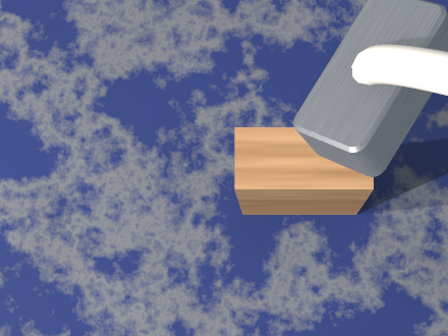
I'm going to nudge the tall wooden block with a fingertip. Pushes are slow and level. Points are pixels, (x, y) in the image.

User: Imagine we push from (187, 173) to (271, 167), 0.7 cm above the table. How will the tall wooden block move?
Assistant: It slides, and turns clockwise by about 35° (seen from above).
